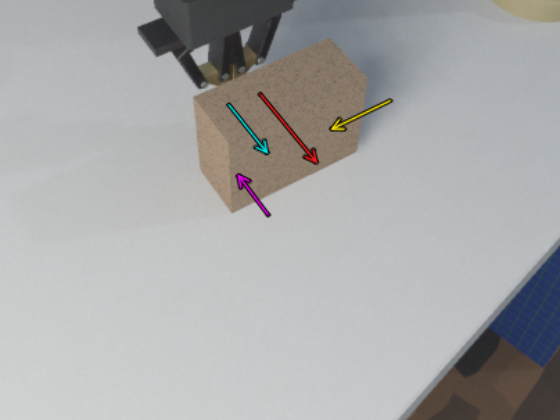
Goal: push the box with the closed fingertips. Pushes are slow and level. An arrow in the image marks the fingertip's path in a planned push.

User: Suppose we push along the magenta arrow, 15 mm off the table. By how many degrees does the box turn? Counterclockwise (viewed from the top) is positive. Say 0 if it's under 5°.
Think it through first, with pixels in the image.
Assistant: The push goes from (268, 215) to (238, 175).
In the image, it goes mostly up.
The center of mass is at (280, 126). Projected to the push's height, it's at (279, 147).
The push's line passes left of the center of mass.
Pushing up, left of the center of mass, turns it clockwise.
Answer: -19
